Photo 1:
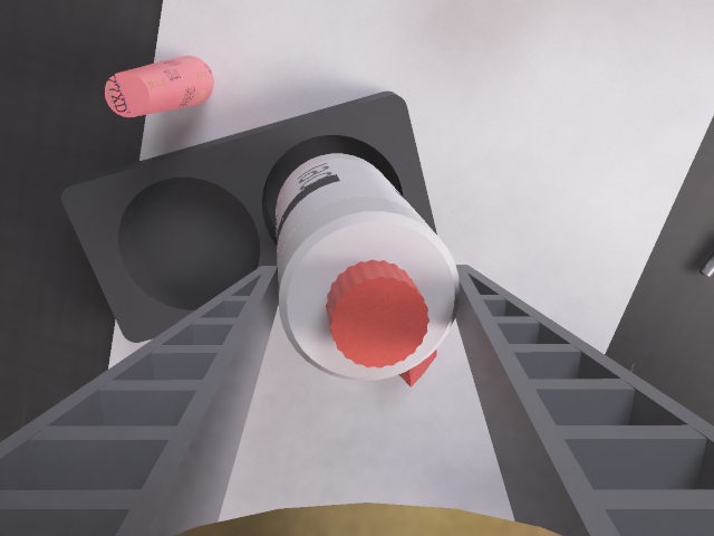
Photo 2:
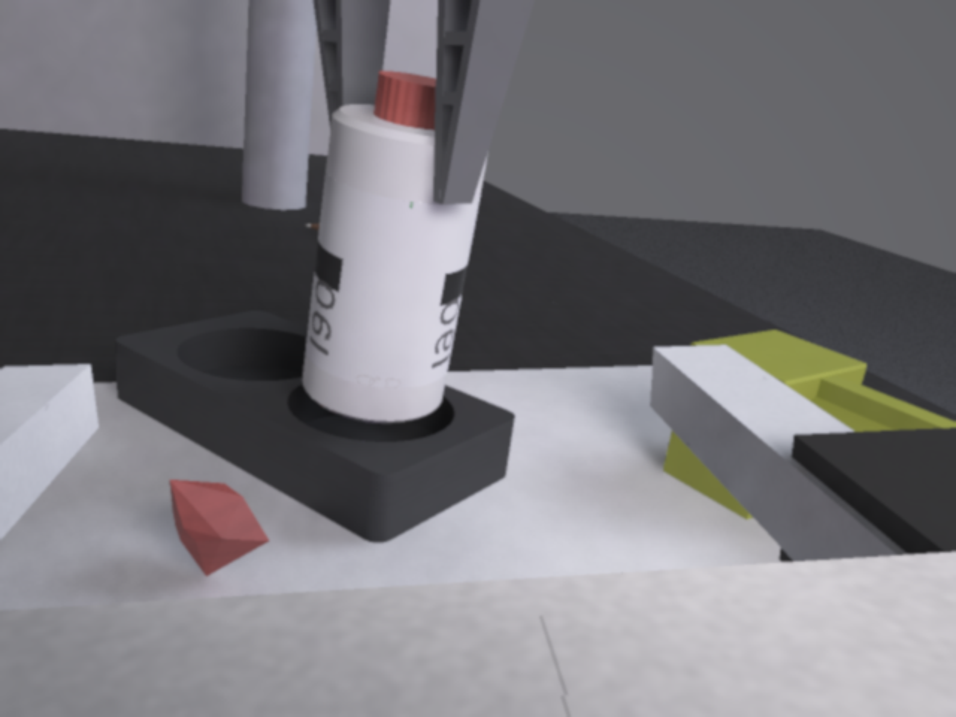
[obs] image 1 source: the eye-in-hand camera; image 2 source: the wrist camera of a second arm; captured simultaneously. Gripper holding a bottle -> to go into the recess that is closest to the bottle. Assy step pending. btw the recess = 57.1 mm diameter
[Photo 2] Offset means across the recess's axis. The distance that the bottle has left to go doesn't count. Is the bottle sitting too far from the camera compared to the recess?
No
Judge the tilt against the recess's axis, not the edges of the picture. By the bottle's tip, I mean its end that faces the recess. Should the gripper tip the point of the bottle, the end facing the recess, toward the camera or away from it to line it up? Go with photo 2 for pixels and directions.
Toward the camera
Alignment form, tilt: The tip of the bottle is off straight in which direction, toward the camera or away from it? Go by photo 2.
The tip is off straight by 4° away from the camera.
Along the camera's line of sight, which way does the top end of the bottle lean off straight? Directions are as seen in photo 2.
Toward the camera
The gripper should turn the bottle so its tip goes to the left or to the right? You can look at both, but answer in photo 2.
So the tip goes to the right.
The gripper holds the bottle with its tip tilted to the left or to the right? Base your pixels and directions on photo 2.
The tip is tilted to the left.
